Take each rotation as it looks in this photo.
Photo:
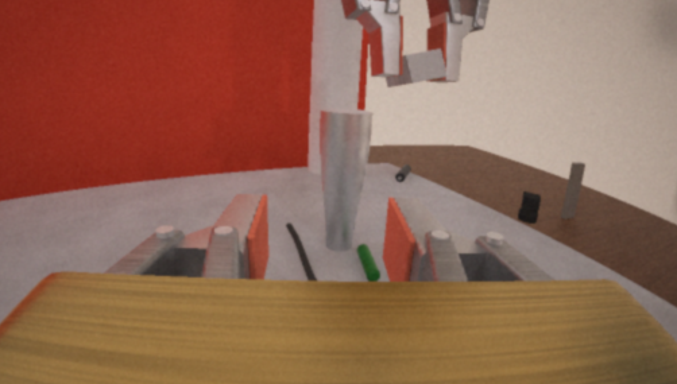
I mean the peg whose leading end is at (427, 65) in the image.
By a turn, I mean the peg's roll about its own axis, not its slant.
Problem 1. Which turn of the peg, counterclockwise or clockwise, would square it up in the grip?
Clockwise
